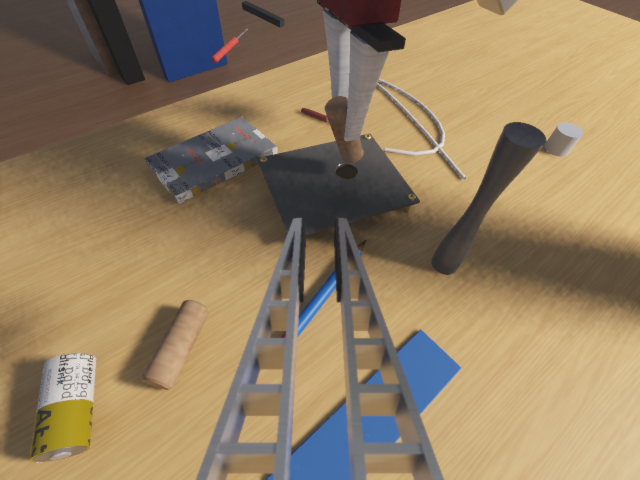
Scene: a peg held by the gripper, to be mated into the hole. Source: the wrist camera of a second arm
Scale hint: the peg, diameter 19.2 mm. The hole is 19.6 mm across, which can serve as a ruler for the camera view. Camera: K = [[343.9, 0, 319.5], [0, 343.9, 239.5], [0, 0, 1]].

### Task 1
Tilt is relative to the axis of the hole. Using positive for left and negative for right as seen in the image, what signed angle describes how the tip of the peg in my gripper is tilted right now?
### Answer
-20°

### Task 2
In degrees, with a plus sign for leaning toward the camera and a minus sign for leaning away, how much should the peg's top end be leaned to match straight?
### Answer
-5°

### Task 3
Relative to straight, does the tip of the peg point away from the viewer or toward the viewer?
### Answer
away

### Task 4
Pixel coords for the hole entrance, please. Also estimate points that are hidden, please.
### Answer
[346, 170]

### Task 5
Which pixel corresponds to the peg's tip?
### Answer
[353, 156]

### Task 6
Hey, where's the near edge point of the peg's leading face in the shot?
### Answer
[352, 162]

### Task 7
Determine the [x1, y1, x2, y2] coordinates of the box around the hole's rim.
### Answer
[335, 163, 357, 178]

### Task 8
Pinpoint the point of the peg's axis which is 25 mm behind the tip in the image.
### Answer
[345, 133]

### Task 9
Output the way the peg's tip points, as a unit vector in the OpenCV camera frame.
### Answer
[0.31, 0.54, 0.79]

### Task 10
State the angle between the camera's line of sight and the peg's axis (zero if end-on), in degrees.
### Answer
49

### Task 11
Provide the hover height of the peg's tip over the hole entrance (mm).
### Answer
18

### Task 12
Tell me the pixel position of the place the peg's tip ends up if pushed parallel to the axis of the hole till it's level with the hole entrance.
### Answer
[350, 172]
